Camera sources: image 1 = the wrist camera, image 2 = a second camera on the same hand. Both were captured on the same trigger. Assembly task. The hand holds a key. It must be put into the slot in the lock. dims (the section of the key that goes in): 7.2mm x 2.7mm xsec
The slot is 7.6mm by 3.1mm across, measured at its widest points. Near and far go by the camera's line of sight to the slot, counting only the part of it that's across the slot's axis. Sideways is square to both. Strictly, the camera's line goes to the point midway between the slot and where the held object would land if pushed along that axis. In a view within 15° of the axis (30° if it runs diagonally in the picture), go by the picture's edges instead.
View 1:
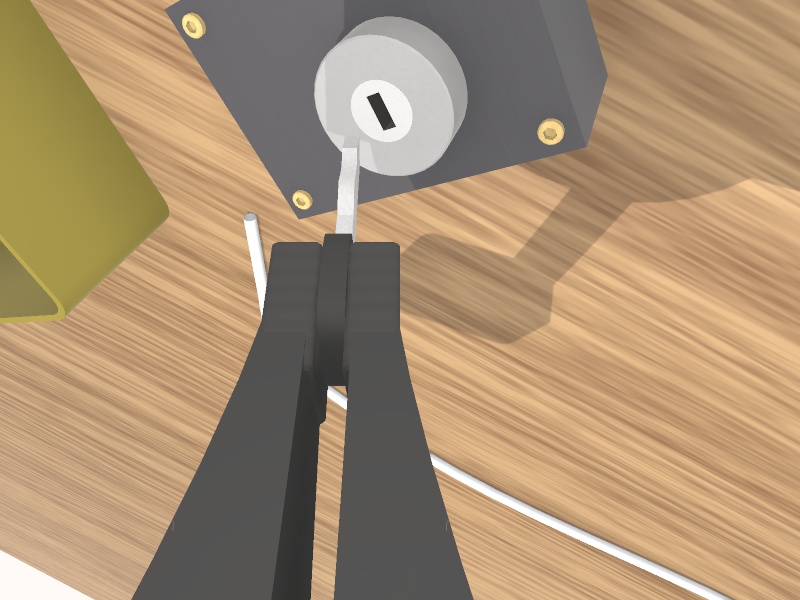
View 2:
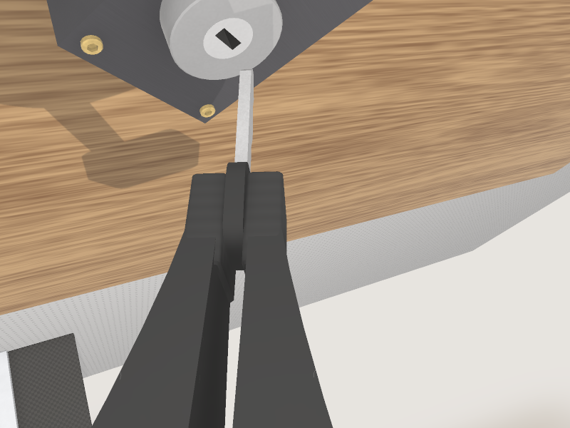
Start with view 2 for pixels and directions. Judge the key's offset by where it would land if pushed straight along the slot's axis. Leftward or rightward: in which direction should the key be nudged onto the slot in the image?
Leftward
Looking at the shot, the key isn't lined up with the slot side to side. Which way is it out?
Right
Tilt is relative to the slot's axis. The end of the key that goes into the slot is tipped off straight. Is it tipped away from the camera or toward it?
away
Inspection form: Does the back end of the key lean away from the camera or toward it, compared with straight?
The back end leans 10° toward the camera.
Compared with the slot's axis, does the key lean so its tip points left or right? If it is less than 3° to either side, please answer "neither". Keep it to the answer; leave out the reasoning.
right
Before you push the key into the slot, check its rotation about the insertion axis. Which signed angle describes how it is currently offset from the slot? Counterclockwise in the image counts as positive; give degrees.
-29°
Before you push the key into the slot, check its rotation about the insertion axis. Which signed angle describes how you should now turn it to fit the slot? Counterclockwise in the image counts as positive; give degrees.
+29°
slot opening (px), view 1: (381, 111)
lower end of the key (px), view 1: (352, 140)
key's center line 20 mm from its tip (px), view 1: (346, 215)
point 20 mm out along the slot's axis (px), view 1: (340, 163)
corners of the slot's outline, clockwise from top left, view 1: (366, 96), (378, 92), (396, 126), (383, 130)
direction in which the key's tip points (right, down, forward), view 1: [0.00, -0.78, 0.62]
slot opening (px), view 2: (228, 39)
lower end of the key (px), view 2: (247, 72)
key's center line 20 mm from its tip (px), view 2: (244, 138)
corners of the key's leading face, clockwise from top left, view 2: (241, 69), (252, 69), (253, 75), (243, 76)
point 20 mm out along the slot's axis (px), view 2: (254, 100)
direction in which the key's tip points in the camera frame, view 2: [0.00, -0.88, 0.47]
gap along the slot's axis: 11.9 mm
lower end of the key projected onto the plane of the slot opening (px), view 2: (232, 37)
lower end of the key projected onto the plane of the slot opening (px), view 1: (375, 111)
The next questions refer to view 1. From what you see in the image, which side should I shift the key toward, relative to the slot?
The right
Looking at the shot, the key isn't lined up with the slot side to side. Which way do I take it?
Right
